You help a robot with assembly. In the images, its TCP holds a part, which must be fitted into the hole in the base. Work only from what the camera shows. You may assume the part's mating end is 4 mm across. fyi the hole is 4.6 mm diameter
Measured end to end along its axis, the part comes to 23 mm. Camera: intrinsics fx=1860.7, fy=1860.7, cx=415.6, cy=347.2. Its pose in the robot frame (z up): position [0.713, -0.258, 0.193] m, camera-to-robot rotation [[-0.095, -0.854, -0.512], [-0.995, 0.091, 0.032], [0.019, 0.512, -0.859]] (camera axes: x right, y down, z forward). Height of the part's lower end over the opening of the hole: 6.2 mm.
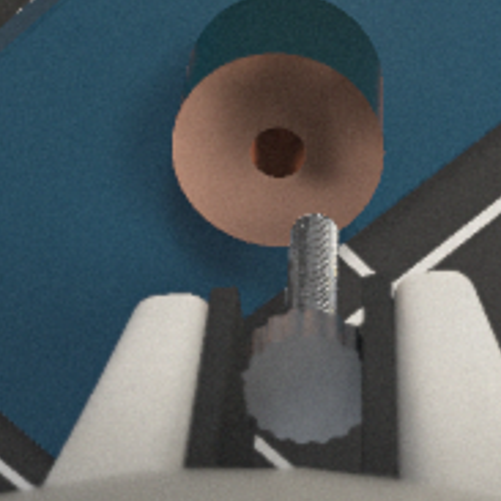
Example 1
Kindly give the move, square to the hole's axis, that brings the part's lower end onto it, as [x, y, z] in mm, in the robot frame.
[4.6, 2.7, 0.0]
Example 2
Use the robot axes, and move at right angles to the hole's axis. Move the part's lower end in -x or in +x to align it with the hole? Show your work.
Move right ≈ -3.5 mm, along [-0.20, -0.98, 0.00]
Move away from the camera ≈ -3.9 mm, along [-0.98, 0.20, 0.00]
x: -3.5 × -0.2 + -3.9 × -0.98 = 4.5 mm
Answer: +x
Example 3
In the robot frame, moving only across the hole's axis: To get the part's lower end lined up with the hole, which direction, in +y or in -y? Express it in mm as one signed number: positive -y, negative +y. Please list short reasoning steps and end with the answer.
Move right ≈ -3.5 mm, along [-0.20, -0.98, 0.00]
Move away from the camera ≈ -3.9 mm, along [-0.98, 0.20, 0.00]
y: -3.5 × -0.98 + -3.9 × 0.2 = 2.6 mm
Answer: -2.6
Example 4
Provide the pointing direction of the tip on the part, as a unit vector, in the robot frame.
[0.05, 0.00, -1.00]
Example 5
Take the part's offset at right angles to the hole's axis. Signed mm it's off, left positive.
-3.5 mm
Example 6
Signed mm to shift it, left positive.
3.5 mm
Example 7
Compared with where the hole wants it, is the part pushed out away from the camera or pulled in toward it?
Pushed out
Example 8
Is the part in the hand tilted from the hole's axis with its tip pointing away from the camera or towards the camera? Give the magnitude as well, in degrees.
Towards, 3°
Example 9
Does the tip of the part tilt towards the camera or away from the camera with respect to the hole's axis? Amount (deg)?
Towards, 3°
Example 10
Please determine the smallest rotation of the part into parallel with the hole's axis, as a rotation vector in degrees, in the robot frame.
[0, 3, 0]
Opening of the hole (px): (278, 152)
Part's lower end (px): (314, 232)
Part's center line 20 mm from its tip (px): (308, 370)
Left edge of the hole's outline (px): (250, 150)
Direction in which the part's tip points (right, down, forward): [-0.02, -0.55, 0.83]
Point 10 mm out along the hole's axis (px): (272, 206)
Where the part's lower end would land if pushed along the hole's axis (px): (316, 199)
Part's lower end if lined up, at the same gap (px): (274, 185)
